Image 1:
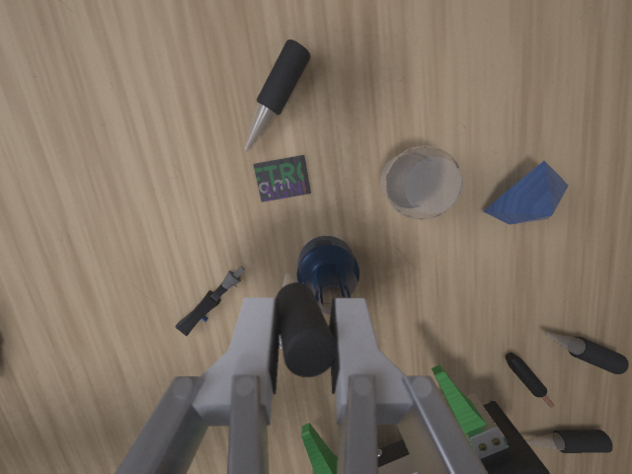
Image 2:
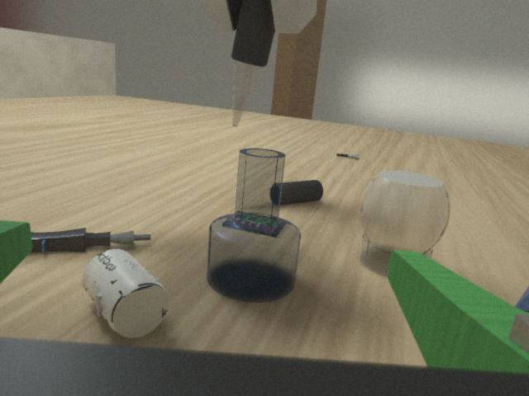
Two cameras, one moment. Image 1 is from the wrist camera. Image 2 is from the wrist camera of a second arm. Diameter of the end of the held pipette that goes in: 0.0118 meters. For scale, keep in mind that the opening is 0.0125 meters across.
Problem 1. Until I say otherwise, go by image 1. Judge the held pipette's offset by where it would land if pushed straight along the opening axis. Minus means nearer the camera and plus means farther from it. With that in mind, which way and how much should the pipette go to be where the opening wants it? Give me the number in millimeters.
+15.5 mm
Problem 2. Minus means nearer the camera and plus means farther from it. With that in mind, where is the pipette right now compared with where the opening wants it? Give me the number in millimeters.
-15.5 mm
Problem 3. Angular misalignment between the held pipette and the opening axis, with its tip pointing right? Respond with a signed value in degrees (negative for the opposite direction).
-9
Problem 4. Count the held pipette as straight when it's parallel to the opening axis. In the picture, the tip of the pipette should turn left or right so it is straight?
right
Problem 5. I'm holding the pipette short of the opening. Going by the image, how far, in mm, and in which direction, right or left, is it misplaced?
21.6 mm, left
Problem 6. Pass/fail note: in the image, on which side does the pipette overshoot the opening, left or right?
Left
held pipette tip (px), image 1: (287, 275)
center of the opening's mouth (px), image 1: (332, 298)
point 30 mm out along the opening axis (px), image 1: (338, 330)
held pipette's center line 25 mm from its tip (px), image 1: (294, 297)
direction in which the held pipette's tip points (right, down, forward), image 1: [-0.19, -0.23, 0.95]
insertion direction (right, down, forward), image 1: [-0.03, -0.24, 0.97]
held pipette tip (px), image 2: (234, 125)
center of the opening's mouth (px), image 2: (262, 152)
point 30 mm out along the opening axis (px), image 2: (269, 72)
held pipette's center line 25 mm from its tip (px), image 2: (247, 67)
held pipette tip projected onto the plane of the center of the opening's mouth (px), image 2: (233, 140)
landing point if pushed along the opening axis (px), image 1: (288, 271)
